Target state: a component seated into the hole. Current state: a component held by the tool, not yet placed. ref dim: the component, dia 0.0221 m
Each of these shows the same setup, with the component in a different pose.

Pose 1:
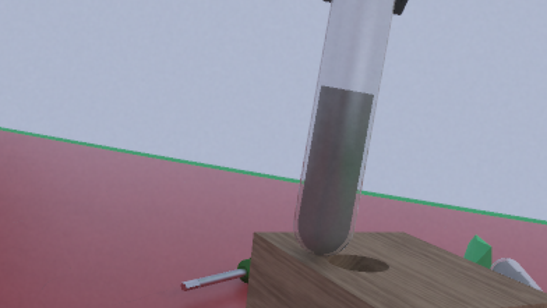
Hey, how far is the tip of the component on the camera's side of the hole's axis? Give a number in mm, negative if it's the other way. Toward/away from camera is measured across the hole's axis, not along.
2.5

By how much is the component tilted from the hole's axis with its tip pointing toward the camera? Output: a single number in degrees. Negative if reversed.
0.7
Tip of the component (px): [318, 254]
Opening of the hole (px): [357, 263]

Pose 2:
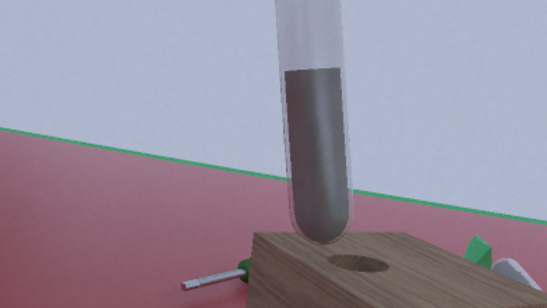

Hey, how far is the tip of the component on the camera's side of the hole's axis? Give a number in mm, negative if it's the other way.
12.7

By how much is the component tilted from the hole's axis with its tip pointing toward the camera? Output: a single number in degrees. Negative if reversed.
-0.2
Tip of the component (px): [324, 243]
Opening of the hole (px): [357, 263]

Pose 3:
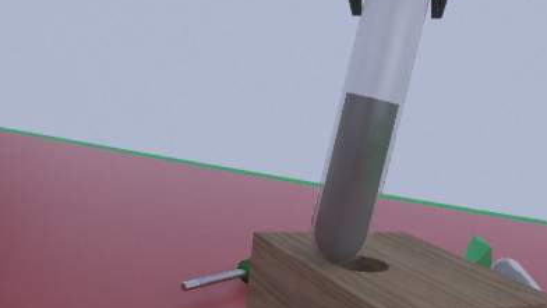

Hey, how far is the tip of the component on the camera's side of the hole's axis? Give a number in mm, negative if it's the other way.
3.9

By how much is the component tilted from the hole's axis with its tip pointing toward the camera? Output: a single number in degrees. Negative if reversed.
0.8
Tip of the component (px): [333, 261]
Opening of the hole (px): [357, 263]

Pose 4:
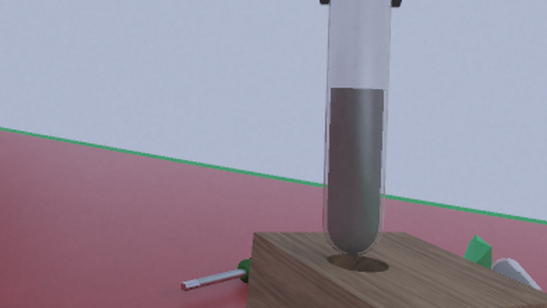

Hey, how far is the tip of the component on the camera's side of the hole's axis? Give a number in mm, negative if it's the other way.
0.3

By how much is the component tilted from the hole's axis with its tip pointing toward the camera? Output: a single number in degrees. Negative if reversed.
-0.2
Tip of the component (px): [352, 254]
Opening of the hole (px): [357, 263]

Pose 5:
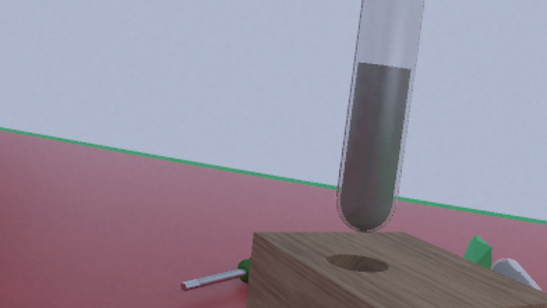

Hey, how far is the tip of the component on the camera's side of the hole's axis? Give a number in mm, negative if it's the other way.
0.0

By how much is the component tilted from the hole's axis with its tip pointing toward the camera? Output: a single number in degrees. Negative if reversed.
0.0
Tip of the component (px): [362, 231]
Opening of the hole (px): [357, 263]

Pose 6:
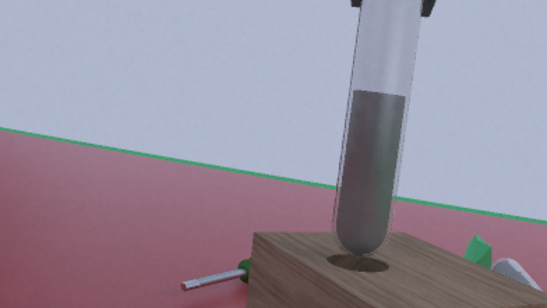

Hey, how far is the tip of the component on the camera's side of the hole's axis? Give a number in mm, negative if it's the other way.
-2.7

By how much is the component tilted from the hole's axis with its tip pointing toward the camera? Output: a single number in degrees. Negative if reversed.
0.0
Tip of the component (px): [357, 255]
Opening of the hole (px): [357, 263]

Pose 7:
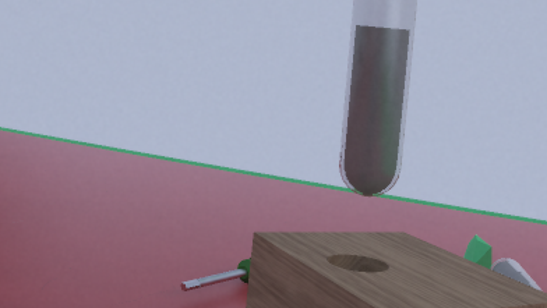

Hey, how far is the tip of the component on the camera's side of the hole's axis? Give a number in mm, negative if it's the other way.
0.0

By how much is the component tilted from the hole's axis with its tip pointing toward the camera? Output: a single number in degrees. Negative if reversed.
-3.7
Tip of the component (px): [367, 195]
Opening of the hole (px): [357, 263]

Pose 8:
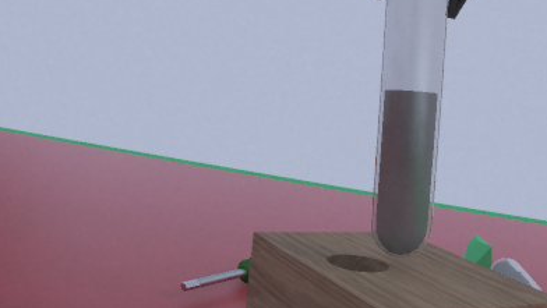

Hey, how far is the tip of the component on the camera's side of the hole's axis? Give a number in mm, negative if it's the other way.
-2.4

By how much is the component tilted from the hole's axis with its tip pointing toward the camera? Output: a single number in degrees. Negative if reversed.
-1.2
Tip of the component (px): [399, 255]
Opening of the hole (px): [357, 263]
